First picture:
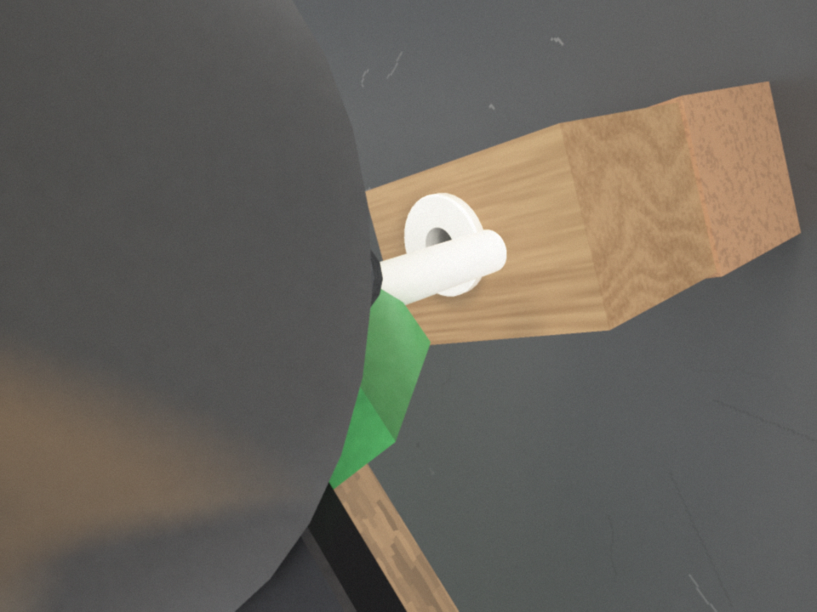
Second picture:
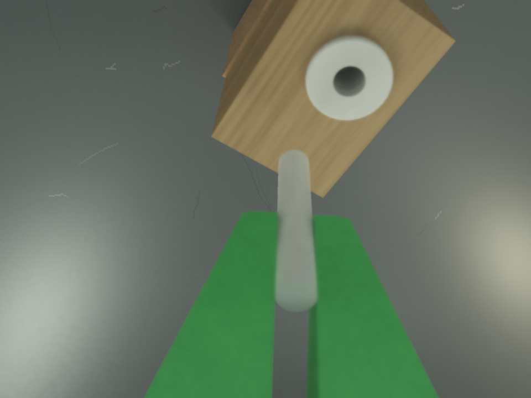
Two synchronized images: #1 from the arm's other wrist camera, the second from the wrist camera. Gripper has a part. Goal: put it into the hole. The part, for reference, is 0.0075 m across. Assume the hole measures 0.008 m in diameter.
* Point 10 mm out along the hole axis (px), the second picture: [353, 98]
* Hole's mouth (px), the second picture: [349, 81]
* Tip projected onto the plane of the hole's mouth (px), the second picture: [293, 142]
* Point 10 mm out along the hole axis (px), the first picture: [404, 257]
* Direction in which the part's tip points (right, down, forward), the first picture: [0.71, -0.27, 0.65]
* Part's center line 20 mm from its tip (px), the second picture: [294, 210]
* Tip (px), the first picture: [489, 251]

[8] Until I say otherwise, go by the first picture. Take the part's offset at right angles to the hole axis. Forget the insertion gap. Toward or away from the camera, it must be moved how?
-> Away from the camera

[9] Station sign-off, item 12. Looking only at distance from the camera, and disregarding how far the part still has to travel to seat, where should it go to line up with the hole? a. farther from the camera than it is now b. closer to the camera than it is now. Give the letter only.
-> a
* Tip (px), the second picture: [293, 162]
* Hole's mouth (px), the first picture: [439, 246]
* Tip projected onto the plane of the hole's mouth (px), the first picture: [524, 239]
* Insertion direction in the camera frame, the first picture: [0.71, -0.27, 0.65]
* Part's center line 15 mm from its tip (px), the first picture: [429, 271]

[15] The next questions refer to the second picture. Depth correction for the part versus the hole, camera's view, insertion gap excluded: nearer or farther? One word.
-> nearer

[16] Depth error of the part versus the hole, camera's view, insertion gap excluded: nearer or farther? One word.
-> farther
